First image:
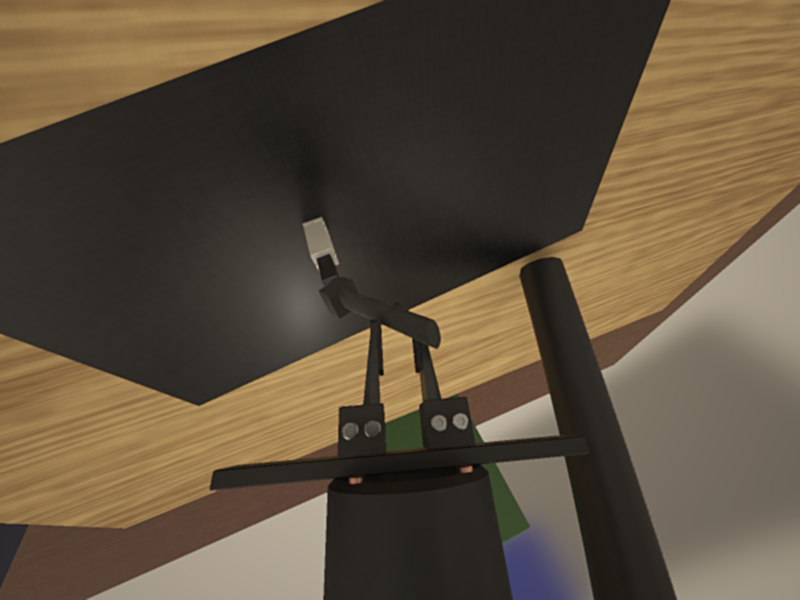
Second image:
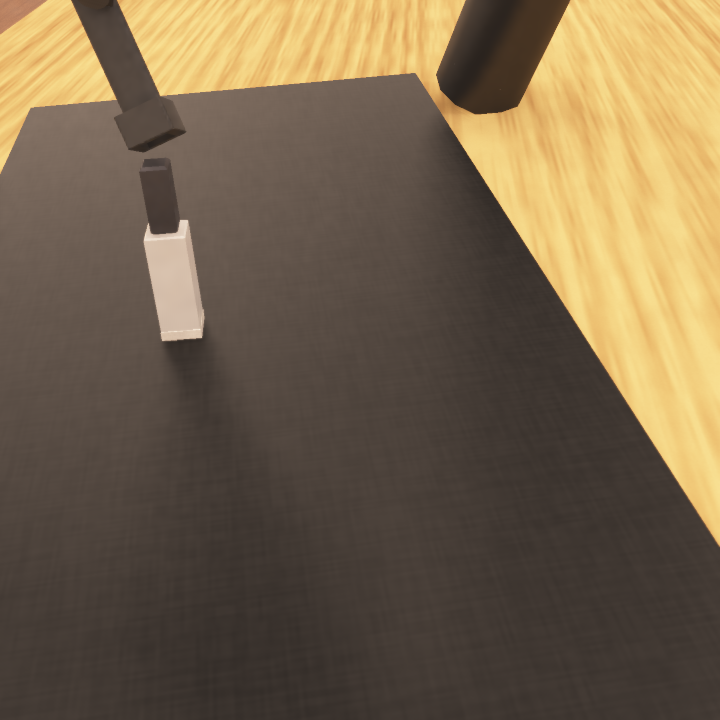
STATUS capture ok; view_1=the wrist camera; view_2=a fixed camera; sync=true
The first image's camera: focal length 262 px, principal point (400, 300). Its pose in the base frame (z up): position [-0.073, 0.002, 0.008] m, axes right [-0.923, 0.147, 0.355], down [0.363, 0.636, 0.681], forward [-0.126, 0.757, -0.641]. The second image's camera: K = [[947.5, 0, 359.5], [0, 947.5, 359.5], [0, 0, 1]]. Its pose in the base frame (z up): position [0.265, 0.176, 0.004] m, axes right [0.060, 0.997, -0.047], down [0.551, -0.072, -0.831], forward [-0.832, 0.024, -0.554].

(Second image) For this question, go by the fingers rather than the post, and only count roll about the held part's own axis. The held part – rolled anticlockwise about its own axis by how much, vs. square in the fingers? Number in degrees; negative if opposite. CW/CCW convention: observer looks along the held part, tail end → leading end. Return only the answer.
21
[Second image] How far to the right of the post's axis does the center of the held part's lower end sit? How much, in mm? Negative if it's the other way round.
2.7
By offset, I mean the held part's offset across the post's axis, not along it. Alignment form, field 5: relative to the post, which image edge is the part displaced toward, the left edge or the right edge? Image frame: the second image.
Right edge
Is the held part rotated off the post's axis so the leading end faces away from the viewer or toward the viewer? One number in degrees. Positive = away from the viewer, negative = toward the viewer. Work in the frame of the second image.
-30
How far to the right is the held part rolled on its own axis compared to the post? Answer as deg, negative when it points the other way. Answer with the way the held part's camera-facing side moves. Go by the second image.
-3
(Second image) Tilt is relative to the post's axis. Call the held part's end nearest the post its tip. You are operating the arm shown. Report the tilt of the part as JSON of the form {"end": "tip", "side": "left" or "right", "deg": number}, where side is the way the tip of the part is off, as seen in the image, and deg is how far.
{"end": "tip", "side": "right", "deg": 15}
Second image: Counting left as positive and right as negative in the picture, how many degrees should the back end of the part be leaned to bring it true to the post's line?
-15°
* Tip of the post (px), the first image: (332, 284)
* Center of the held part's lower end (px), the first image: (336, 295)
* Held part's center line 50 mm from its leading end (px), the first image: (384, 314)
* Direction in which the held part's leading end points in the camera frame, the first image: [-0.64, -0.20, 0.74]
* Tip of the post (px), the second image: (154, 162)
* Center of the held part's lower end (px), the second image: (158, 141)
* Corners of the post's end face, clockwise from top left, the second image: (144, 159), (166, 157), (164, 165), (141, 167)
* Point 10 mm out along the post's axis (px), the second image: (149, 135)
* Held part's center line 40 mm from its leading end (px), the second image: (108, 32)
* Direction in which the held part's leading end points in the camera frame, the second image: [0.40, 0.91, 0.11]
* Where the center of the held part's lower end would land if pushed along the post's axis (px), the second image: (161, 161)
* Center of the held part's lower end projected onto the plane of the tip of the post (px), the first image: (334, 287)
